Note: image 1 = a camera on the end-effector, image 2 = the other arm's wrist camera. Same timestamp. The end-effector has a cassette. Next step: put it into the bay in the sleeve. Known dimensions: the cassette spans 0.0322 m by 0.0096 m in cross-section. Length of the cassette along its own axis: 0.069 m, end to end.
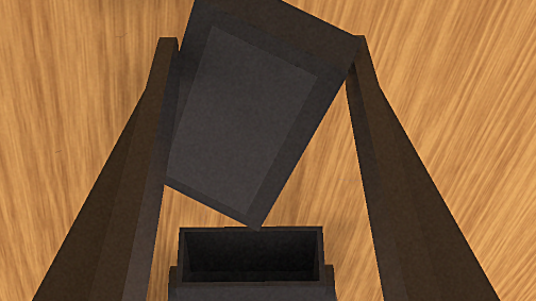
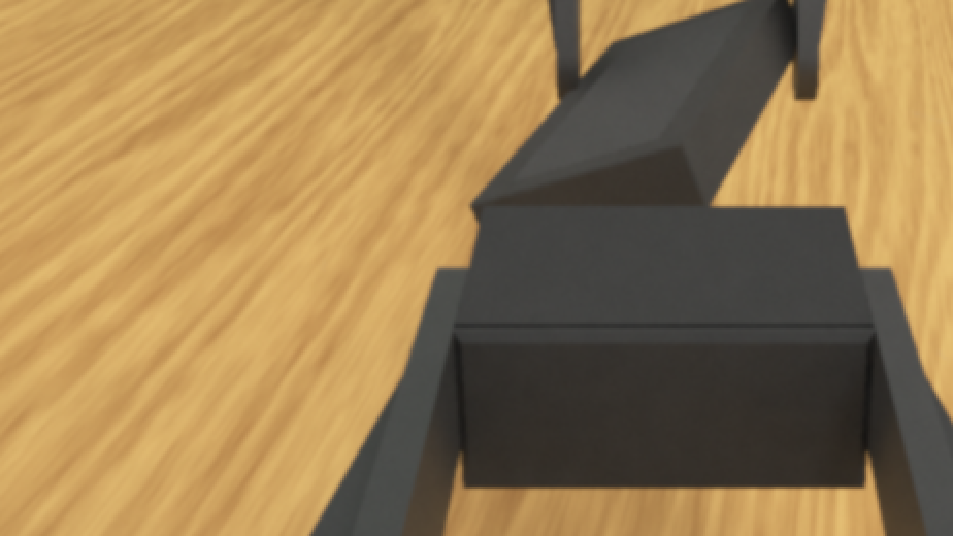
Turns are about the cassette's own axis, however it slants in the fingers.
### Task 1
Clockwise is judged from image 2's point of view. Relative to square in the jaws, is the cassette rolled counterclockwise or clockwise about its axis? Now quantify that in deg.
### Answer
23 deg counterclockwise
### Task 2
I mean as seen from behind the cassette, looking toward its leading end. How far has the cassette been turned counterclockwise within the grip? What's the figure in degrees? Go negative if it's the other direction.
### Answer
-23
